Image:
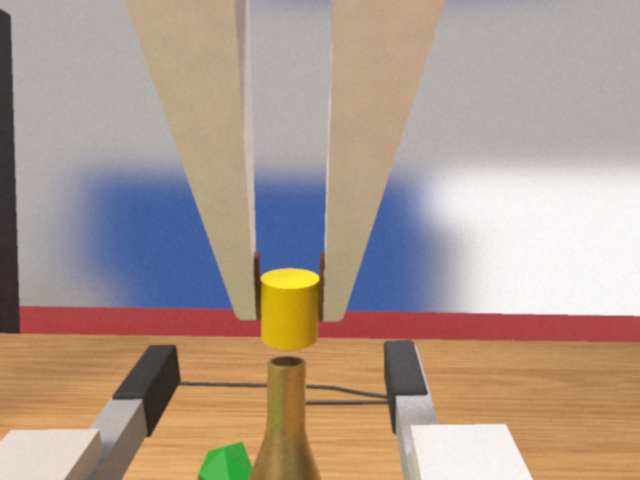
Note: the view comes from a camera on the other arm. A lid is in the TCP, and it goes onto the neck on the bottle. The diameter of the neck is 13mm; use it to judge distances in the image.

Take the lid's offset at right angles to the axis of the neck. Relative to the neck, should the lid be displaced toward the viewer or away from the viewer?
Away from the viewer
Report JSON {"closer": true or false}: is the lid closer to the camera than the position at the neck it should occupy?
{"closer": true}
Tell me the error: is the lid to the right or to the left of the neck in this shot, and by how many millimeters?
To the right, 1 millimeter
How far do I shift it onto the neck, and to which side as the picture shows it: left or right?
1 mm to the left
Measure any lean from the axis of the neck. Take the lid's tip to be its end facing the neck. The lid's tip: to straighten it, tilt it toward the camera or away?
Toward, by 11°.
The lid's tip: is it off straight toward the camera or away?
Away, by 11°.
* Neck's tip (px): [287, 361]
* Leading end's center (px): [289, 337]
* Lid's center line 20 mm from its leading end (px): [290, 279]
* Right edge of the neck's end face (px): [306, 361]
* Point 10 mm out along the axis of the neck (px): [287, 332]
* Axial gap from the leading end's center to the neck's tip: 0.9 cm
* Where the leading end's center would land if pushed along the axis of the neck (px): [289, 364]
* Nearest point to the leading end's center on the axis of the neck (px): [287, 334]
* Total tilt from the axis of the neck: 11°
